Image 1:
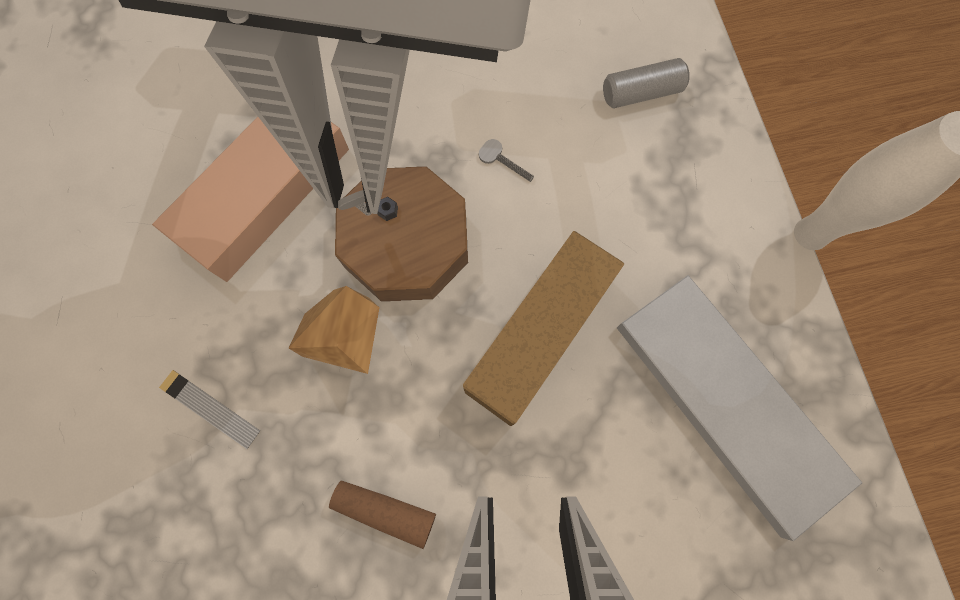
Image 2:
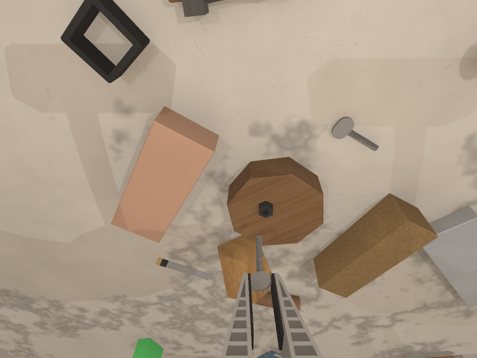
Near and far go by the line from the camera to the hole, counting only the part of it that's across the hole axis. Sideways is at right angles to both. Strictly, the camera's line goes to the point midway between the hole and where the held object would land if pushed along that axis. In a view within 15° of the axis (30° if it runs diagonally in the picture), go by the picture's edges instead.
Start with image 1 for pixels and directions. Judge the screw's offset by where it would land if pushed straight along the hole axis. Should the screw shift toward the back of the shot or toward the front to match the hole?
Toward the back
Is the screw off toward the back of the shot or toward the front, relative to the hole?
Toward the front
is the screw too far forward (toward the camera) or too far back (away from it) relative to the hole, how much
too far forward, 5 mm
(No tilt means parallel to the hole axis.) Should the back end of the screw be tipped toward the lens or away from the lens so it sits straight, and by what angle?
Away from the lens, 13°
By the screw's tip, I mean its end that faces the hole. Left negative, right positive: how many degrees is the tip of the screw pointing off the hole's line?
6°
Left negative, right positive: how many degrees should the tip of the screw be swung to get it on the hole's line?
-6°
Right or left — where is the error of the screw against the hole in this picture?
Left
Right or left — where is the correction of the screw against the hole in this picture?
Right
